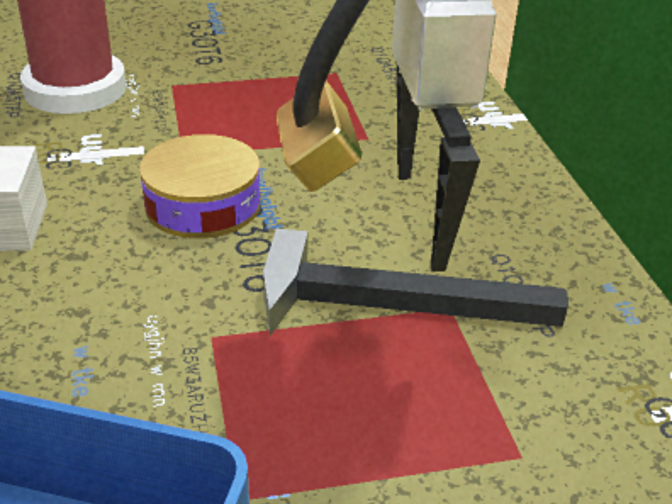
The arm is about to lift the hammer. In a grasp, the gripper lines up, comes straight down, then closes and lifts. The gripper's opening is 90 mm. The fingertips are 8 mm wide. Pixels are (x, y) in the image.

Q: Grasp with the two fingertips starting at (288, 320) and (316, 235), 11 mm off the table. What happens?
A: It's held firmly, and lifts cleanly.
